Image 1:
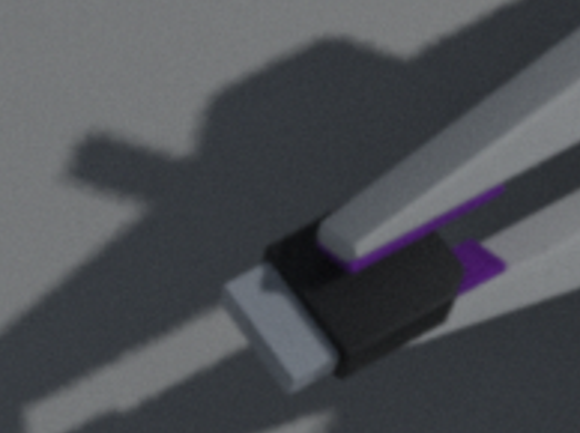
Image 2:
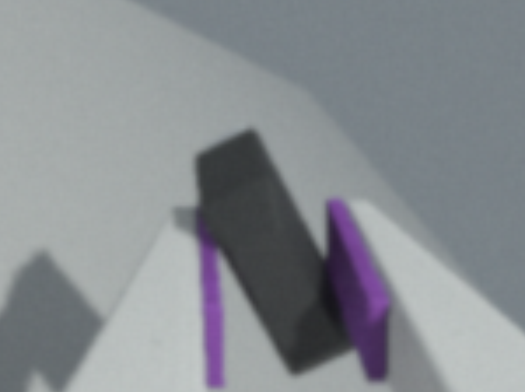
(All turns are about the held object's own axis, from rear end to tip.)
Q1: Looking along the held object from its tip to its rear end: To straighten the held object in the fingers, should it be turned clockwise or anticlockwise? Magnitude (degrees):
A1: anticlockwise, 26.0°
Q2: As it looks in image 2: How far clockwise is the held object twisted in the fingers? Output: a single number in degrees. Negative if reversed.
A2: -26.0
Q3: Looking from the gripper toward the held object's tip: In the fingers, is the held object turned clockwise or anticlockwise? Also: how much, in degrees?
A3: anticlockwise, 26.0°
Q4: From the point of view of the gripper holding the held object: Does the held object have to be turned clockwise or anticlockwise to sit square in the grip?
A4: clockwise
